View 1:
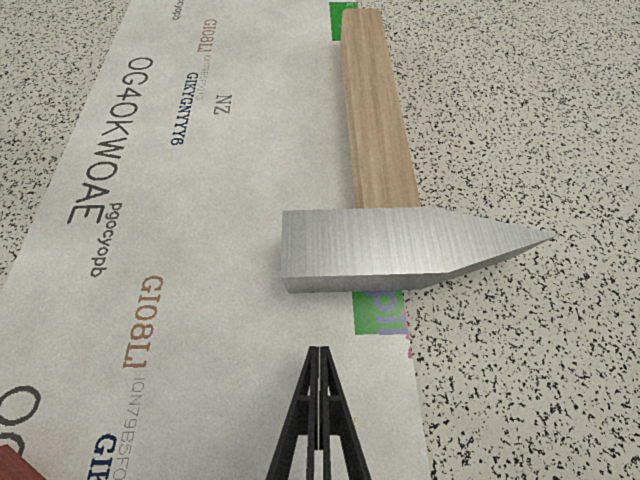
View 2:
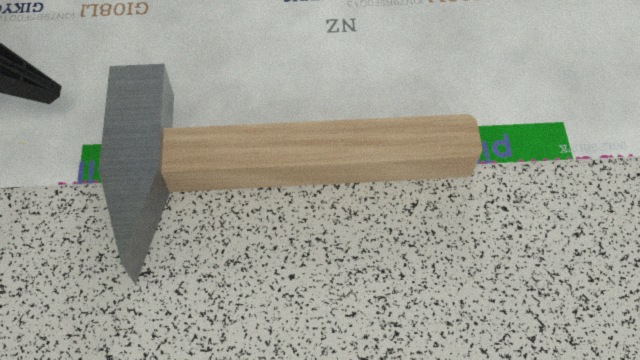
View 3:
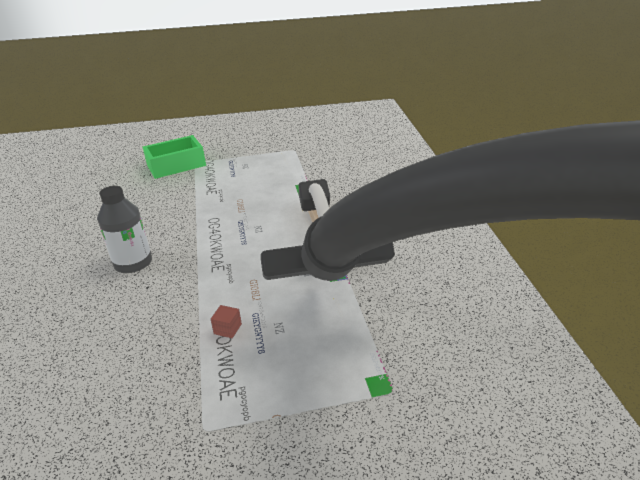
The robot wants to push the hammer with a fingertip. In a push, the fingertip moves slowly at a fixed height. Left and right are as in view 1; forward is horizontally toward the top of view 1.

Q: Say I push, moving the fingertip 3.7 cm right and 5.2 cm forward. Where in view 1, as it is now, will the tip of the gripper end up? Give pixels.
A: [399, 233]

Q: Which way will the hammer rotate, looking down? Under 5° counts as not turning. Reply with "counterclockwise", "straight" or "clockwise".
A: straight
